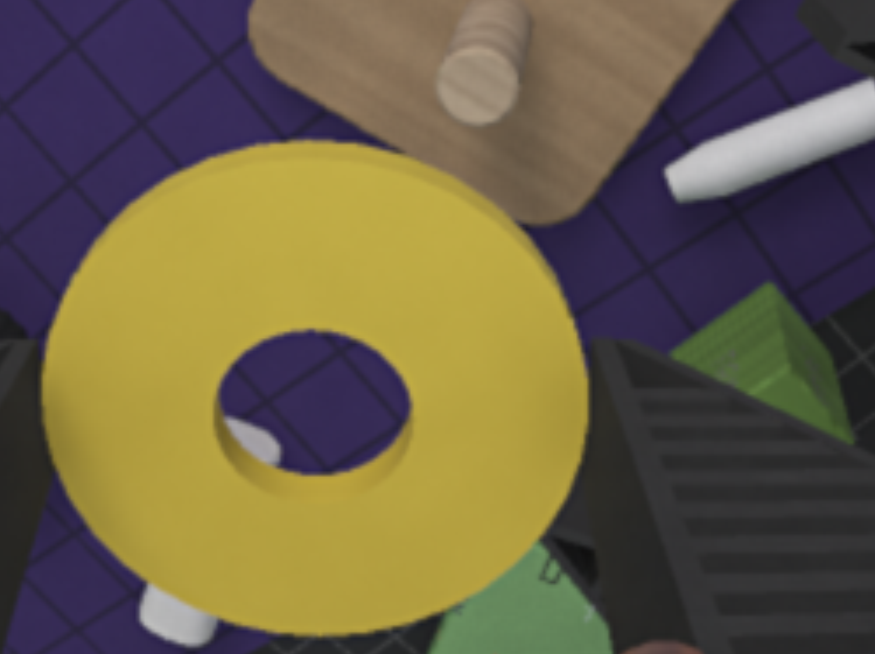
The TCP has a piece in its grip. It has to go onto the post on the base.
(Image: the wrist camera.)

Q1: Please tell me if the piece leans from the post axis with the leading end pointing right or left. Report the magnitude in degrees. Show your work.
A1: Leading end at [315, 393]
10 mm back along its center line: [309, 461]
If it were straight, that would be at [289, 459]
The difference has a component of 19.8 px right
At about 13.96 px/mm, that's 19.8 / 13.96 = 1.4 mm
Its back end leans asin(1.4 / 10) = 8° that way, so its leading end points left
Final answer: 8° left

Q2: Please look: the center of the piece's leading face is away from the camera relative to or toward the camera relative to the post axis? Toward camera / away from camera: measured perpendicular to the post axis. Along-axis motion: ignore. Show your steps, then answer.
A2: Leading end at [315, 393], post at [476, 88]
Gap along the axis ≈ 75.8 mm
Pushed straight on, it lands at [431, 105]
Its miss has a component of 31.0 px away from the camera
Scale that way ≈ 7.57 px/mm
Offset = 31.0 / 7.57 = 4.1 mm
Final answer: Away
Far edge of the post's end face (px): [464, 121]
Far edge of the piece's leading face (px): [247, 595]
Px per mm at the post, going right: 8.1
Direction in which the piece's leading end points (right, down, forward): [0.00, -0.52, 0.86]
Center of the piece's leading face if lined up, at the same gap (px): [386, 369]
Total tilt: 8°
